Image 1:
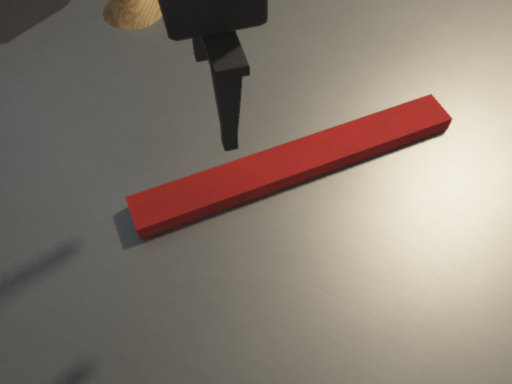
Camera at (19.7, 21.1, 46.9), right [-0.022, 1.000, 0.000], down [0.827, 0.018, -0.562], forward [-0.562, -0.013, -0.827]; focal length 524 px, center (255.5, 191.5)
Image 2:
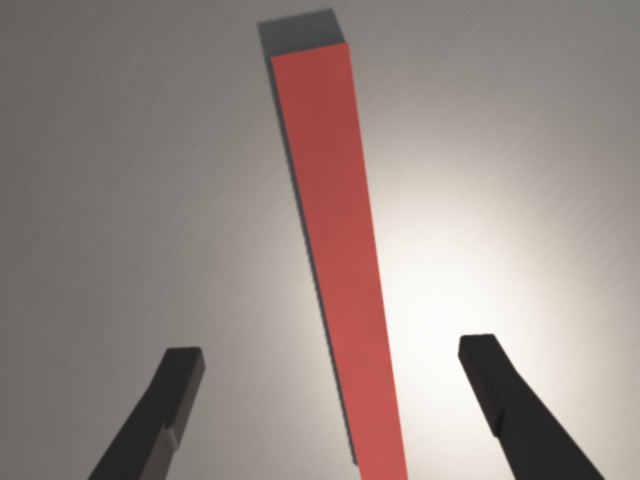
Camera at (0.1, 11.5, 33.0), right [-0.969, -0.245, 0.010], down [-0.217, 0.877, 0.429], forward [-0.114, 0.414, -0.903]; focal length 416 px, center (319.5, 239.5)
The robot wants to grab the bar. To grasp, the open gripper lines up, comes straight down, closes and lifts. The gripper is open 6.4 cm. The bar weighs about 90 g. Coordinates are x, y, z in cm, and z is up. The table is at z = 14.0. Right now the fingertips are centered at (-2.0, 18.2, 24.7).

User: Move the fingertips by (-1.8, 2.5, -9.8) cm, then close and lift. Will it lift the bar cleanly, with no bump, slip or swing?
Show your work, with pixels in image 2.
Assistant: Open fingertips: (282, 267) and (411, 261)
Their height above the table: 0.9 cm
Way in: clear.
The fingers overlap it by 0.4 cm from their tips.
Width at the pads: 3.0 cm
Once gripped, the pads press on it about 5° from head-on.
Weight: about 90 g
Center of mass: (356, 316), 3.3 cm horizontally from the middle of where it's gripped
The pads can hold that.
Answer: Yes
